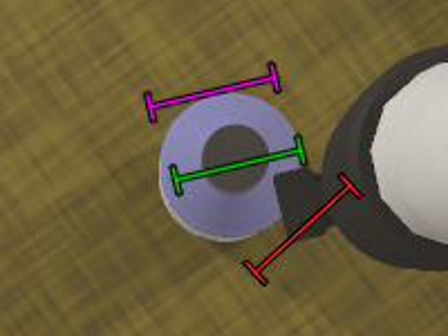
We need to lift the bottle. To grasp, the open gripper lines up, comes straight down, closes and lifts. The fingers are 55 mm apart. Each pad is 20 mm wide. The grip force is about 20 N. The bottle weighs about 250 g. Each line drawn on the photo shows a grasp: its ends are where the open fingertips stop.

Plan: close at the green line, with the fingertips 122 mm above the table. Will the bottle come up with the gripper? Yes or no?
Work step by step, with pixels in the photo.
Open fingertips: [176, 180] and [300, 150]
Way in: clear.
The fingers overlap it by 19 mm from their tips.
Width at the pads: 27 mm
Once gripped, the pads press on it head-on.
Weight: about 250 g
Center of mass: [227, 170], 3 mm horizontally from the middle of where it's gripped
The pads can hold that.
Answer: Yes
